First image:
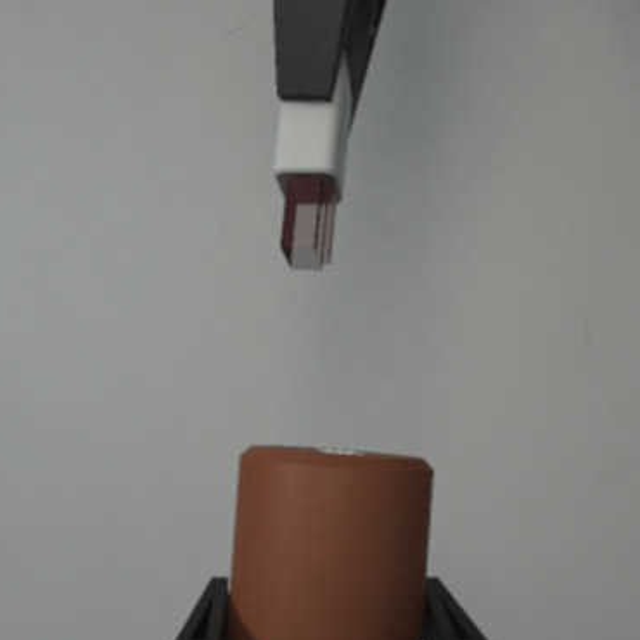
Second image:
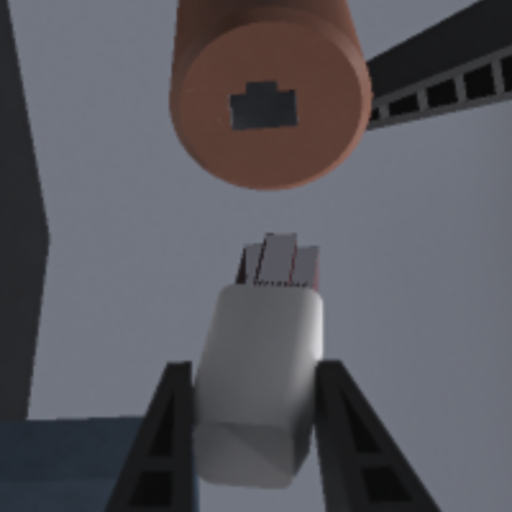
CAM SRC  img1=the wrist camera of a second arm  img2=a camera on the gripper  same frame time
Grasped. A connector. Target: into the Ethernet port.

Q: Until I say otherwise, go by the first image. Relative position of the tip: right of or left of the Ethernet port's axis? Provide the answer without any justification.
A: left
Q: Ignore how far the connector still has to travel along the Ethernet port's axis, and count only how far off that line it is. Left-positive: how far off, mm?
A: 9.2 mm
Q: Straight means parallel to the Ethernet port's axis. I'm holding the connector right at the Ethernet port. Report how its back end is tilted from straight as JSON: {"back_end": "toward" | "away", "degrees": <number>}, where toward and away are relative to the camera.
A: {"back_end": "away", "degrees": 9}
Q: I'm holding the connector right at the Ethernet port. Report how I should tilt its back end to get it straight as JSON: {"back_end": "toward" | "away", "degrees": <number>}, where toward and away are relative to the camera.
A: {"back_end": "toward", "degrees": 9}
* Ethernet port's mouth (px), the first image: (334, 451)
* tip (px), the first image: (301, 259)
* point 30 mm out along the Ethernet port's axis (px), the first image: (345, 299)
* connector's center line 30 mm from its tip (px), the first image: (315, 120)
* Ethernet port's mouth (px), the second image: (263, 110)
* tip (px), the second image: (282, 262)
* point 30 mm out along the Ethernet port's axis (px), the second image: (270, 190)
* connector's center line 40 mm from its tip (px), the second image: (247, 436)
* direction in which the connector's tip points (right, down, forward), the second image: [0.16, -0.43, 0.89]
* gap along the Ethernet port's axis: 37.3 mm
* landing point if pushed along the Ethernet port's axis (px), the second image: (272, 153)
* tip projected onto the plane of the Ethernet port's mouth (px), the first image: (287, 447)
